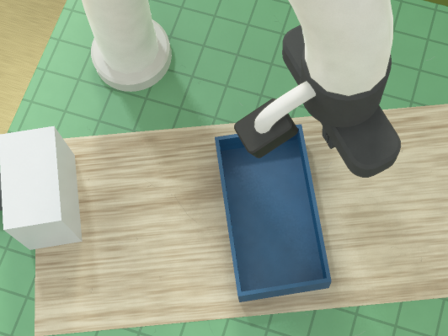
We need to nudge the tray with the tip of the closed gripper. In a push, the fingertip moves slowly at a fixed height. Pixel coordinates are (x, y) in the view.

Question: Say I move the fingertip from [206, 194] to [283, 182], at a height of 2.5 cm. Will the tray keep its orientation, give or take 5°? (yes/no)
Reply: no

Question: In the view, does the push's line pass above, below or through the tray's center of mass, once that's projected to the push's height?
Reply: Above it

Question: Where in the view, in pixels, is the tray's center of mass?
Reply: [271, 213]
